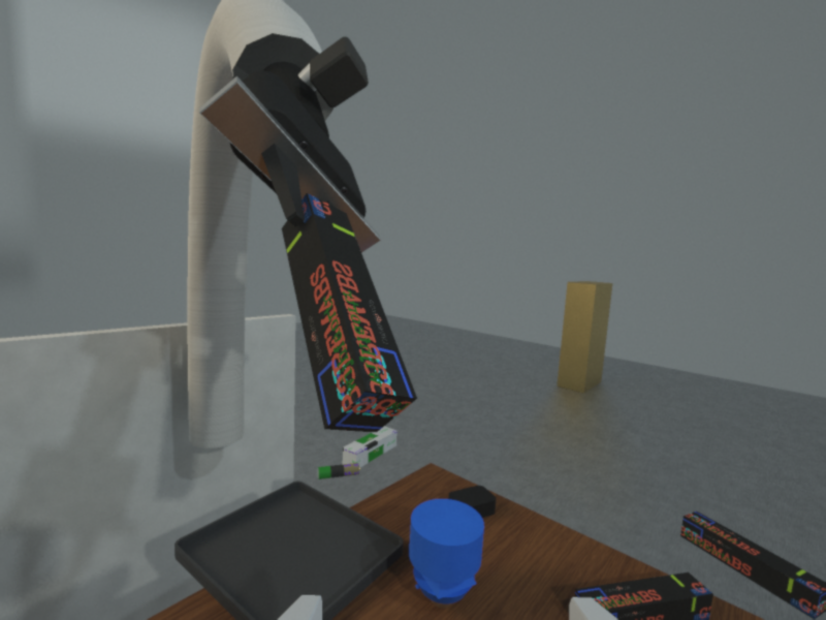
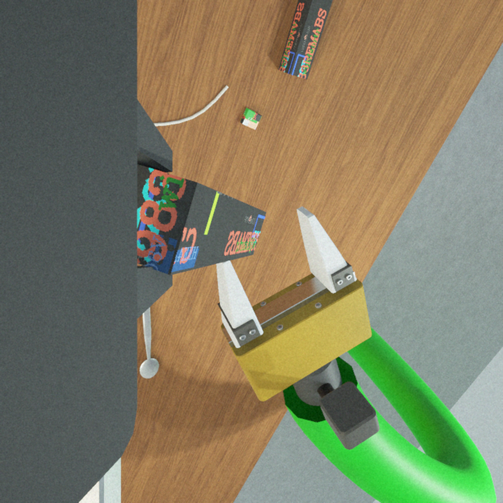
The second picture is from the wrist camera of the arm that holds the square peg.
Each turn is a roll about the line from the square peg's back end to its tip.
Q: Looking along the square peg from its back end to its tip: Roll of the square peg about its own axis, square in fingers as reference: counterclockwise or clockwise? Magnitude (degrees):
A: clockwise, 18°
